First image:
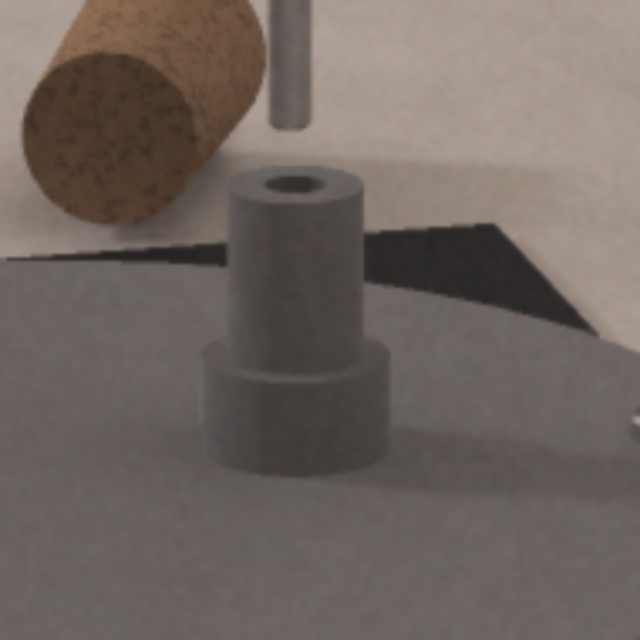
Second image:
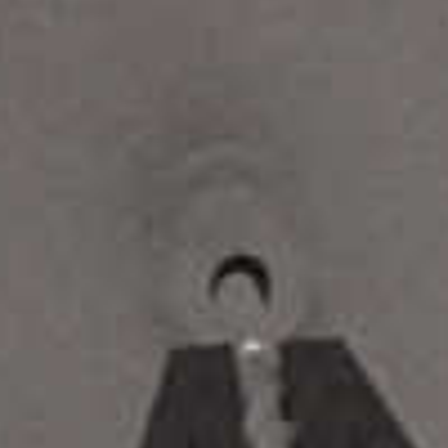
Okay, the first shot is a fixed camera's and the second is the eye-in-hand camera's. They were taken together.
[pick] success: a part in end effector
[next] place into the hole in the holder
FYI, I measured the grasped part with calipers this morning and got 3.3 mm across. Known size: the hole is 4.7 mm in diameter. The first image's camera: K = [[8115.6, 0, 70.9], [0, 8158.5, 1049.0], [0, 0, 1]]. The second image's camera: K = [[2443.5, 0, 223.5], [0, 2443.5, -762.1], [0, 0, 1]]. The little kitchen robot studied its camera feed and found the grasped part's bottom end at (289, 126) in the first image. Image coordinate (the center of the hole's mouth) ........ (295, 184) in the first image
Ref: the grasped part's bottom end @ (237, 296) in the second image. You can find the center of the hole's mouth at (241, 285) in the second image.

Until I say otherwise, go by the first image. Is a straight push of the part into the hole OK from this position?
Yes. It's lined up and straight, so push it straight in.
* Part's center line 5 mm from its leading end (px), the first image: (289, 60)
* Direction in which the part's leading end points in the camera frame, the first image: [0.01, 0.93, 0.38]
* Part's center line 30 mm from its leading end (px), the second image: (263, 403)
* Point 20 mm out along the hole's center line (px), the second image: (258, 349)
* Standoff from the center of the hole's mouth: 5 mm
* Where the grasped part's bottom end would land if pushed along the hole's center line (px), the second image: (233, 282)
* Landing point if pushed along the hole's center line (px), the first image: (289, 186)
